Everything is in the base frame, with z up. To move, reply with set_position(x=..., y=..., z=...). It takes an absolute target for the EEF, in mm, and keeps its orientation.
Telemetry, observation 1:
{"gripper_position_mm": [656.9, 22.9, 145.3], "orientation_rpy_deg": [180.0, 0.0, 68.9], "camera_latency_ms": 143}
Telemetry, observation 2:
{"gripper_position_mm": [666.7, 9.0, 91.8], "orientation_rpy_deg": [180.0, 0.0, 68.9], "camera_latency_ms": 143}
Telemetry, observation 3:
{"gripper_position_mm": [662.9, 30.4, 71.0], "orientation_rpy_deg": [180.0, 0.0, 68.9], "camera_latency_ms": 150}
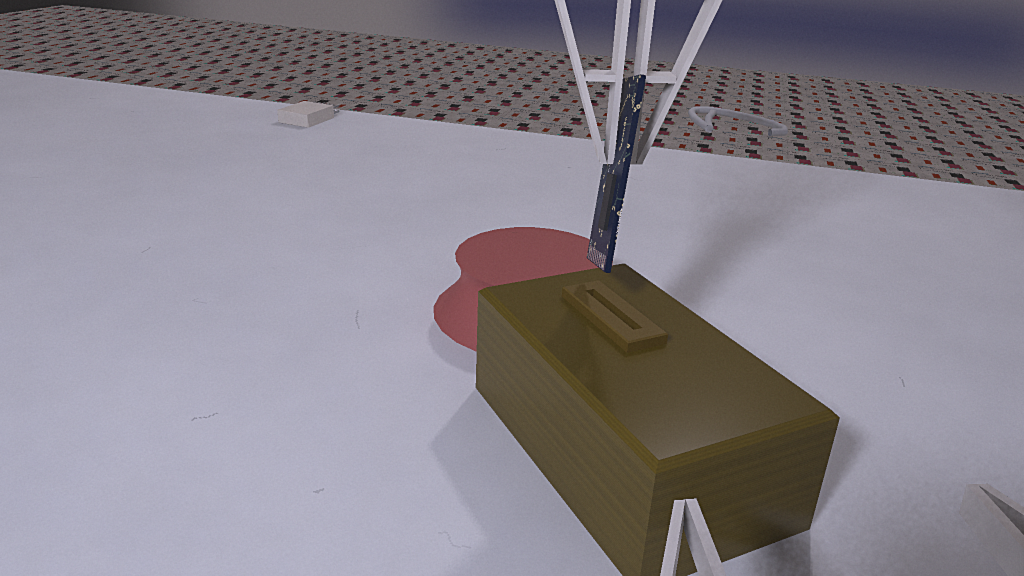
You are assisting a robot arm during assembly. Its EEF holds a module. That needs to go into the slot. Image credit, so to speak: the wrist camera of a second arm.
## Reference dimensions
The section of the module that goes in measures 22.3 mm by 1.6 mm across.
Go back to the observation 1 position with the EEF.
set_position(x=656.9, y=22.9, z=145.3)
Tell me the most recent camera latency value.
150 ms
